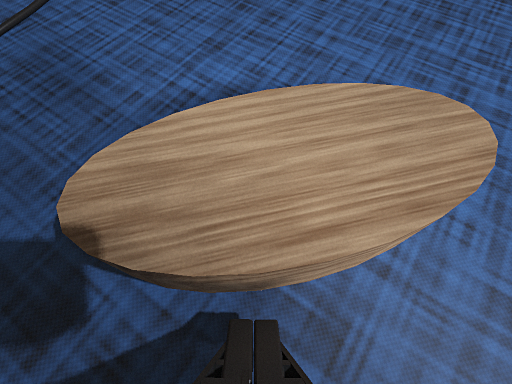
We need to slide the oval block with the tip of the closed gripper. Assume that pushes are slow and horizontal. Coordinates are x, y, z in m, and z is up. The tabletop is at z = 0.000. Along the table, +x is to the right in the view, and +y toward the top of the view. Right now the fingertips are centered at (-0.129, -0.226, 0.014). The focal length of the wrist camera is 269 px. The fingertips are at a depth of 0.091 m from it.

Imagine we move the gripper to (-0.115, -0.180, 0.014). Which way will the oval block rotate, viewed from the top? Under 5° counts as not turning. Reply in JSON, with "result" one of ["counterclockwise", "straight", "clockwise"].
{"result": "straight"}

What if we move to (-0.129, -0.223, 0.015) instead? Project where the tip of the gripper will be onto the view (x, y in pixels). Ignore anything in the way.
(253, 333)

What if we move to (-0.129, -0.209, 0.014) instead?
(253, 291)

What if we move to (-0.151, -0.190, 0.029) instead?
(190, 229)

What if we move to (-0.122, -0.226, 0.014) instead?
(274, 344)
